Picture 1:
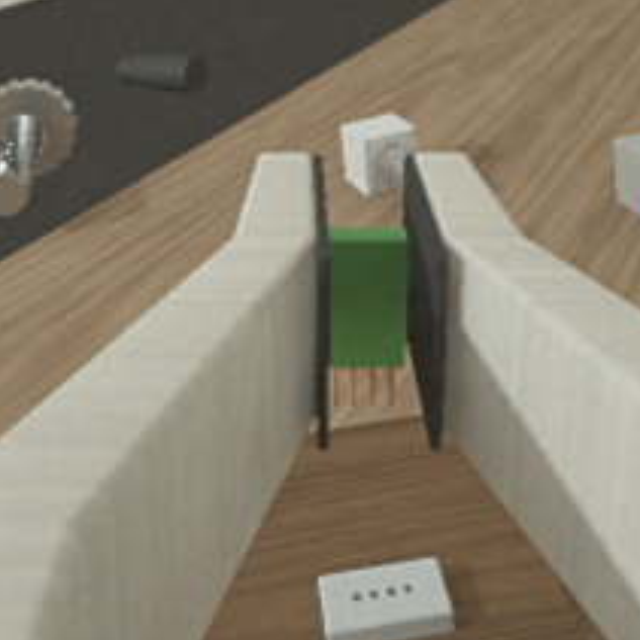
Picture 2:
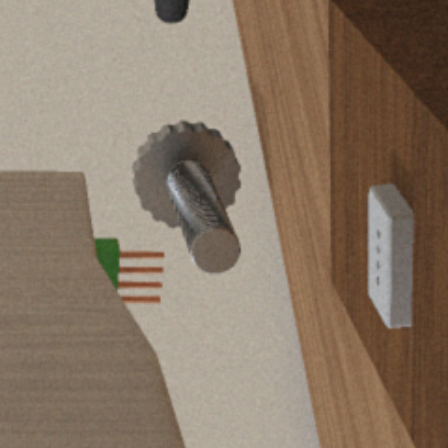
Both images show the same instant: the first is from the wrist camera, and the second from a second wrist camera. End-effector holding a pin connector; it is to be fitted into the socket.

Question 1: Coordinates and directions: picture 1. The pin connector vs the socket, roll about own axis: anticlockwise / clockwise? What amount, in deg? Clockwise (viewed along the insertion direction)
5° clockwise
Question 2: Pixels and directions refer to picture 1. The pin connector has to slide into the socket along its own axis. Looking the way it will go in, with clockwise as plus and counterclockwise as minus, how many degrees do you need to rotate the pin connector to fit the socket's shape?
-5°
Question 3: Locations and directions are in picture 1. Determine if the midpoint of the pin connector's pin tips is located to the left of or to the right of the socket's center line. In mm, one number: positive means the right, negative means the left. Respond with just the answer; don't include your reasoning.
0.0
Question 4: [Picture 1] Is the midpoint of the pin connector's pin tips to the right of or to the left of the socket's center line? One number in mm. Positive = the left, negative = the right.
0.0
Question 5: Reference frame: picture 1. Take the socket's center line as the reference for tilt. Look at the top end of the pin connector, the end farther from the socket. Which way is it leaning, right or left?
Right
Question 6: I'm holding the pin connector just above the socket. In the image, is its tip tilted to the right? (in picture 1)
No
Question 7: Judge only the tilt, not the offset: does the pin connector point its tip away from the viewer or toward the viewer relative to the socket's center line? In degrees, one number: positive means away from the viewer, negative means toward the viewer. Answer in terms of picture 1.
-1
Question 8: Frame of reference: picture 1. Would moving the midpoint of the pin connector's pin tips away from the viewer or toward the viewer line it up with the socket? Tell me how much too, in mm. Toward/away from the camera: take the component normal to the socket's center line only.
0.2 mm toward
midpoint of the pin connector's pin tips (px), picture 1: (362, 404)
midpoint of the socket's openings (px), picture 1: (383, 592)
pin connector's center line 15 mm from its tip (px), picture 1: (363, 306)
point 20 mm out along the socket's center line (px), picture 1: (370, 473)
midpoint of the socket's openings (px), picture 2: (377, 256)
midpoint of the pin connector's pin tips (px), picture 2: (162, 277)
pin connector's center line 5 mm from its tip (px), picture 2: (127, 277)
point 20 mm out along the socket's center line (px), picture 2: (238, 270)
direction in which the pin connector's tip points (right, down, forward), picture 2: [1.00, 0.00, 0.00]
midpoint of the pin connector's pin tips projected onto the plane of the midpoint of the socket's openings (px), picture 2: (377, 256)
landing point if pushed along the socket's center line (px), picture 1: (383, 591)
